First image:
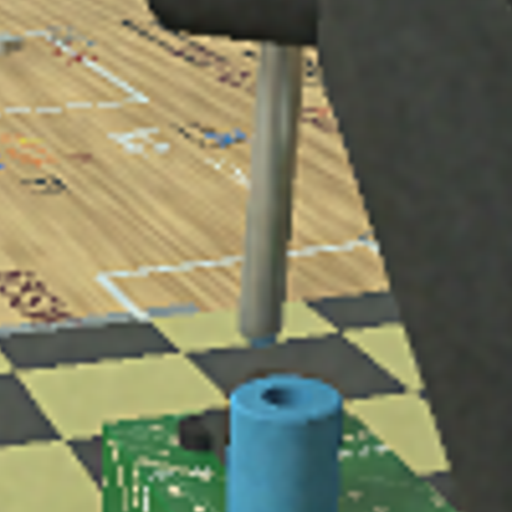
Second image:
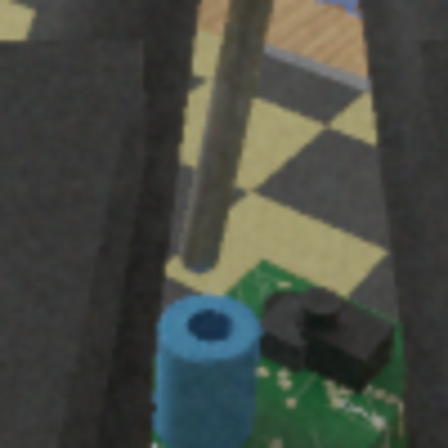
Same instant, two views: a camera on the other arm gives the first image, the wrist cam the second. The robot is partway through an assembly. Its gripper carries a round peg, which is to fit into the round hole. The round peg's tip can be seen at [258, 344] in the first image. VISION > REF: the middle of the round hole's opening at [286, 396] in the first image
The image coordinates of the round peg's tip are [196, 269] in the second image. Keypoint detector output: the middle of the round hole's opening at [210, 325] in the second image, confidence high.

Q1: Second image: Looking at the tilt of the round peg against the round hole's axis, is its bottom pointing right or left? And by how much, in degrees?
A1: Left, 7°
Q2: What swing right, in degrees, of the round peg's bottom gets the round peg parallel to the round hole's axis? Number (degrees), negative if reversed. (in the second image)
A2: 7
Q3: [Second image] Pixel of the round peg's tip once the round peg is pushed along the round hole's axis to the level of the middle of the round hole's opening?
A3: [193, 311]
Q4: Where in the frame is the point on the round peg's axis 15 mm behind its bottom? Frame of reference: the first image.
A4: [270, 195]
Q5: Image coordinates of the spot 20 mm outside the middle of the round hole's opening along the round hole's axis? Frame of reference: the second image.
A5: [222, 171]
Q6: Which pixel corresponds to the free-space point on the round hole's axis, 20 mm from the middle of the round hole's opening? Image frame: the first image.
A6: [291, 205]
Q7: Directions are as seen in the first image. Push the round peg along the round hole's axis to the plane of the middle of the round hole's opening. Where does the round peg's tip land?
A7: [257, 397]
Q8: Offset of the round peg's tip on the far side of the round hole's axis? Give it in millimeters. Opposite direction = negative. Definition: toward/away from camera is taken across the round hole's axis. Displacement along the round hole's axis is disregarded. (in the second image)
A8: 2.2
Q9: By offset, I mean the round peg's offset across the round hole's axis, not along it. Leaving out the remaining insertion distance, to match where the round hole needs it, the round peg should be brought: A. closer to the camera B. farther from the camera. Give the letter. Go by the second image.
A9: A
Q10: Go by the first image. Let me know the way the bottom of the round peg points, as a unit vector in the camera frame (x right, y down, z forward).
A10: [-0.06, 1.00, 0.07]
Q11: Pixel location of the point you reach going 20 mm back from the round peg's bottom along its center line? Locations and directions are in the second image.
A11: [228, 114]
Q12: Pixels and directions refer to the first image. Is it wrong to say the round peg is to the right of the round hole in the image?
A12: Yes
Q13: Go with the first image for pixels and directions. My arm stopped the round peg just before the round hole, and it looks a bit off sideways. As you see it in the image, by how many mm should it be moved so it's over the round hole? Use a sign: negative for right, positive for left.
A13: -3.0 mm
